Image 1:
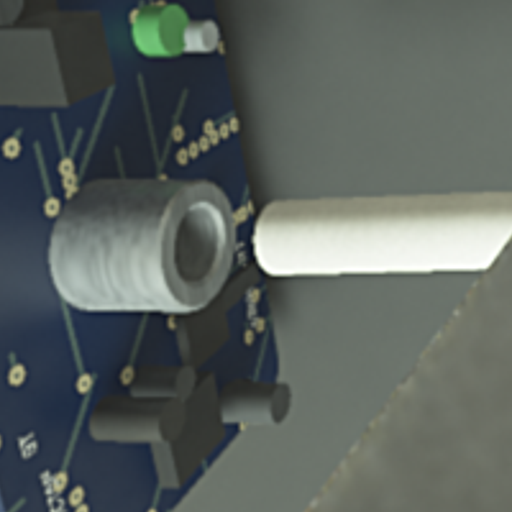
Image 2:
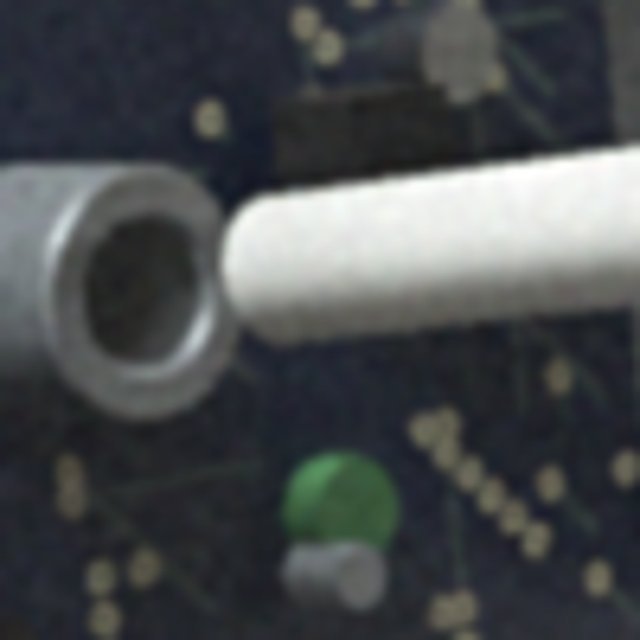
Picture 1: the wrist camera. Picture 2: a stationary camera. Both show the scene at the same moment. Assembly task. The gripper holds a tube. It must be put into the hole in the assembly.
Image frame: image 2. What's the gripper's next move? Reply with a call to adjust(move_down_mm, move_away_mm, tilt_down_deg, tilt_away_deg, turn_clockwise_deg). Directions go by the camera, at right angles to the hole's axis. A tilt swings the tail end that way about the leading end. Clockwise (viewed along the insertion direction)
adjust(1.4, -1.5, 5, -4, 0)
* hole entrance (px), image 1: (200, 244)
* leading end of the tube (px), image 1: (278, 237)
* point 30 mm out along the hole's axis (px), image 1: (448, 247)
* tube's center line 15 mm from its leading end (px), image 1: (398, 232)
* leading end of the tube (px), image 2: (278, 270)
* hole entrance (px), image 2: (148, 293)
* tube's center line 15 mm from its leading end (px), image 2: (455, 249)
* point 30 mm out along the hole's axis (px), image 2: (472, 297)
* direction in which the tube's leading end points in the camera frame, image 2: [-0.72, 0.17, 0.67]
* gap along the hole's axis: 10 mm
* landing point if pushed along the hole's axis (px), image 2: (169, 269)
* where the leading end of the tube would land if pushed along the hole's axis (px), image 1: (191, 236)
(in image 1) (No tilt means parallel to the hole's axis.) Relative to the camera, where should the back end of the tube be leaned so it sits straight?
Away from the camera
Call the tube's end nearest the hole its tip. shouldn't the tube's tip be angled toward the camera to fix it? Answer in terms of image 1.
yes
